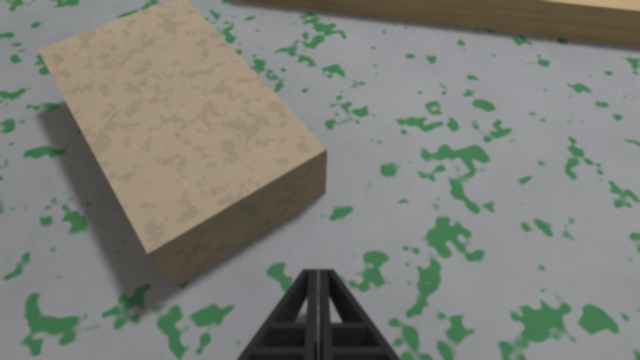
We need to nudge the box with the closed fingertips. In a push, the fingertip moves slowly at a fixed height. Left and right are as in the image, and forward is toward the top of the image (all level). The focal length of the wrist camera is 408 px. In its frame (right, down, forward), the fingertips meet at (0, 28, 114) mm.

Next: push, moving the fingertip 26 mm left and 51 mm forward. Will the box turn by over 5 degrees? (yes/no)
yes

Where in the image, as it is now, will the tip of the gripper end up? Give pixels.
(243, 139)

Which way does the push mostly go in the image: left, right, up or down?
up

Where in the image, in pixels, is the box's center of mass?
(179, 120)

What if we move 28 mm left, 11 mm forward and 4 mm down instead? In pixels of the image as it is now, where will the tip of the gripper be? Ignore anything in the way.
(226, 250)

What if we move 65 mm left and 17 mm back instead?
(65, 344)

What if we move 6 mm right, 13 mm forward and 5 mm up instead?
(340, 231)
